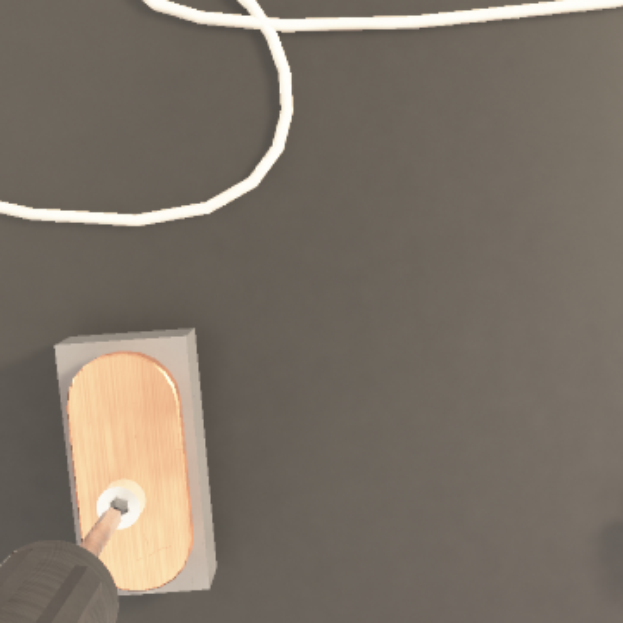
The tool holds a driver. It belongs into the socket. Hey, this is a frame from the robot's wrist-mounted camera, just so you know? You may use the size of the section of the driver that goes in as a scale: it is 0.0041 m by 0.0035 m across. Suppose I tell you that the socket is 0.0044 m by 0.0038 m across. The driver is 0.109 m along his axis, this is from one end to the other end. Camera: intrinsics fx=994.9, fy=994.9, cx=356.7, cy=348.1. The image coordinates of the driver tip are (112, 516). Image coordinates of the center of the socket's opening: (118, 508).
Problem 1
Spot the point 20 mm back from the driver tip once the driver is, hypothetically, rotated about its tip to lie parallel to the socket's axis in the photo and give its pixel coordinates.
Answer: (87, 551)

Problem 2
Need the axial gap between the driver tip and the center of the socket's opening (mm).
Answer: 6

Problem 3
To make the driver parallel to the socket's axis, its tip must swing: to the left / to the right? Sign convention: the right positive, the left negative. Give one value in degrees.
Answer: 0

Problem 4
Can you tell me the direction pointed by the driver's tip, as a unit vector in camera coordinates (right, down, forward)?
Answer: [-0.03, -0.15, 0.99]

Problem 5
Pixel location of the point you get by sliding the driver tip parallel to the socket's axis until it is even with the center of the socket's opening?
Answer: (118, 507)

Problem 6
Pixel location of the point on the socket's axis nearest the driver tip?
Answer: (111, 517)

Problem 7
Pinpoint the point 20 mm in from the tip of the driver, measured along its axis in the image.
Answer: (88, 551)

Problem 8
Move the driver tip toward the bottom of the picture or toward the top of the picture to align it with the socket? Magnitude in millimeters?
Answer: 0 mm

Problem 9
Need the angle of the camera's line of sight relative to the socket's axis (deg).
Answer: 21

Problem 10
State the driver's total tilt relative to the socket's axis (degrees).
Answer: 0
